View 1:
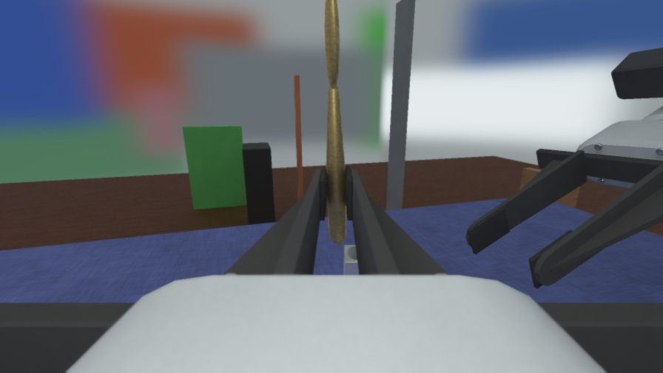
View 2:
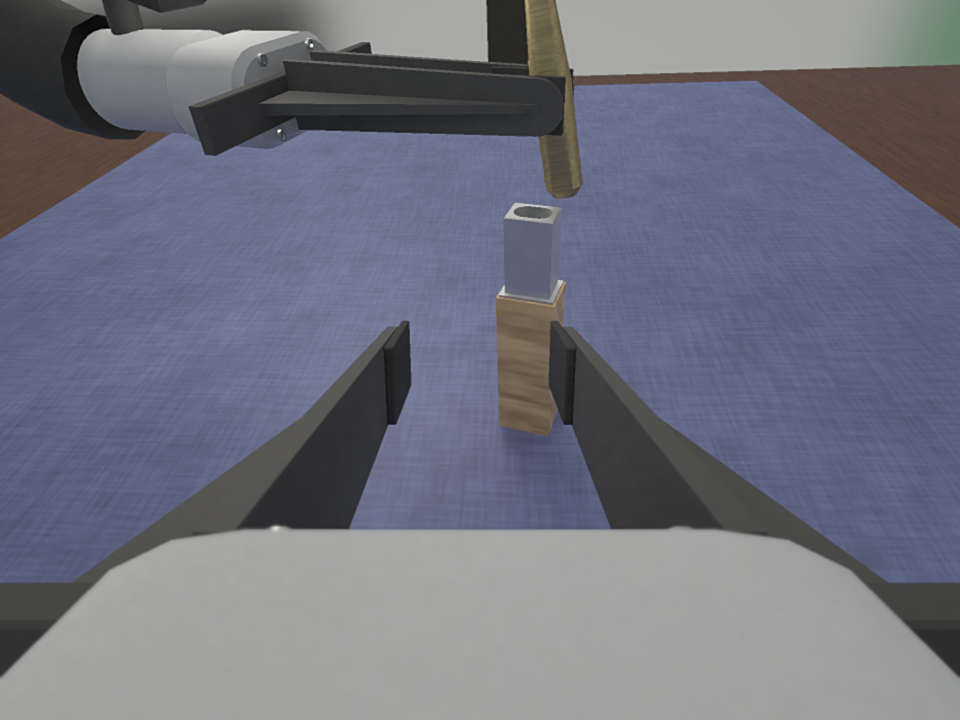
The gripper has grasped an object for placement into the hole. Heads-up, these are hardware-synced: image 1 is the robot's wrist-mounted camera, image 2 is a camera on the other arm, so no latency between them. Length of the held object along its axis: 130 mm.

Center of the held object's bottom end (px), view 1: (337, 239)
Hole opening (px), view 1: (357, 252)
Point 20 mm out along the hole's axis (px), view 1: (358, 220)
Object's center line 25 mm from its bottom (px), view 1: (336, 203)
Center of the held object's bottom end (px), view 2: (565, 195)
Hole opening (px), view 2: (533, 212)
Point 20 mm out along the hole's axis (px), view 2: (534, 163)
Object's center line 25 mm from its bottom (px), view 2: (557, 133)
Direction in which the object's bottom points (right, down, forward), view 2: [0.21, 0.82, 0.54]
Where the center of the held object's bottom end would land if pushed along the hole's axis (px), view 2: (564, 203)
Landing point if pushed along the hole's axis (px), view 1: (337, 244)
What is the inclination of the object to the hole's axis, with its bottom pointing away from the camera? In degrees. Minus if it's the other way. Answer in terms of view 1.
11
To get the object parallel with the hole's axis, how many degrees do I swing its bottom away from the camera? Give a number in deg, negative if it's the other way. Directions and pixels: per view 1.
-11
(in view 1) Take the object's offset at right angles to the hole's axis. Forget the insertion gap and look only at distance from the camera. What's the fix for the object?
Move it toward the camera.
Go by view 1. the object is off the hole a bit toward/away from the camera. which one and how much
away, 10.2 mm
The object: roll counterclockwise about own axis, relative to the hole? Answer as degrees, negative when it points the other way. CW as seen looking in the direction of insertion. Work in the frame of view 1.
7
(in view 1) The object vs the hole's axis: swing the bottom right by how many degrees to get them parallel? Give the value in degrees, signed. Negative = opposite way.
-1
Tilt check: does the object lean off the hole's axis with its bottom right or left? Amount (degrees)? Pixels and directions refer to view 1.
1 degree right
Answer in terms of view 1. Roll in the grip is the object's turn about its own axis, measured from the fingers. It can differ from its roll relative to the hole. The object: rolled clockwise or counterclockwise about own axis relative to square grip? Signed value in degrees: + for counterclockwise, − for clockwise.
7
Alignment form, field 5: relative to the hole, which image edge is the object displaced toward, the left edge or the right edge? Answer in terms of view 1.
Left edge
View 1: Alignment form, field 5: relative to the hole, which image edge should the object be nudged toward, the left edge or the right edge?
Right edge
